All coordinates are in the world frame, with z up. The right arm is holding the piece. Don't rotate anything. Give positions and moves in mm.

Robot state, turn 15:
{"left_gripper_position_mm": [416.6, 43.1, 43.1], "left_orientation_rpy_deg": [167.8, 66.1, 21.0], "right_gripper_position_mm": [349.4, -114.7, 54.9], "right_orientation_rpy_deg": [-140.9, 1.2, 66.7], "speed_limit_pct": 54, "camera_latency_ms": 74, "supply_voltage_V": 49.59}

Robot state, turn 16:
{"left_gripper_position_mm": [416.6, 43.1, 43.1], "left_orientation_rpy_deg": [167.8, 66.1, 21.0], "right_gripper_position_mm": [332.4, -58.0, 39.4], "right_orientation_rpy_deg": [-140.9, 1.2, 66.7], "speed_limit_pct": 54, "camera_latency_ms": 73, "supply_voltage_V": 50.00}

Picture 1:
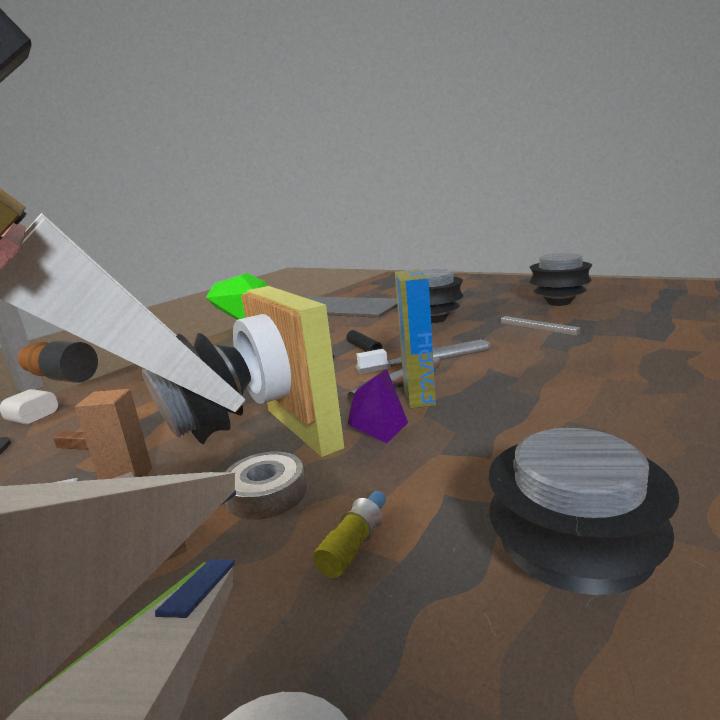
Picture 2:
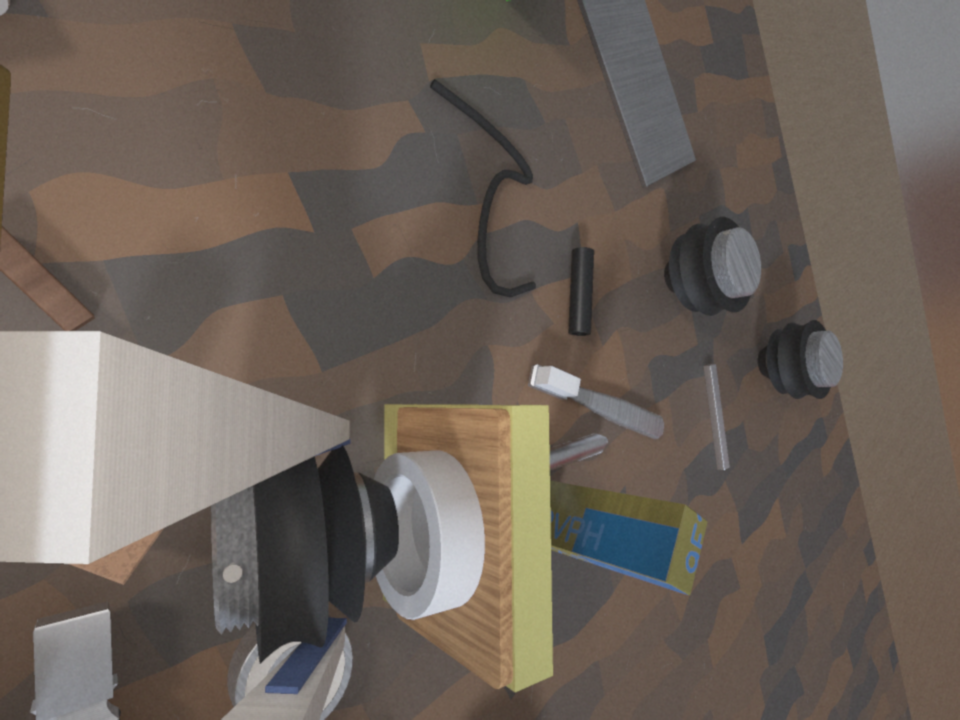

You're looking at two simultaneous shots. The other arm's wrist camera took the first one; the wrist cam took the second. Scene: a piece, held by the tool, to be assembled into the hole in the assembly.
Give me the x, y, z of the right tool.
[332.4, -58.0, 39.4]
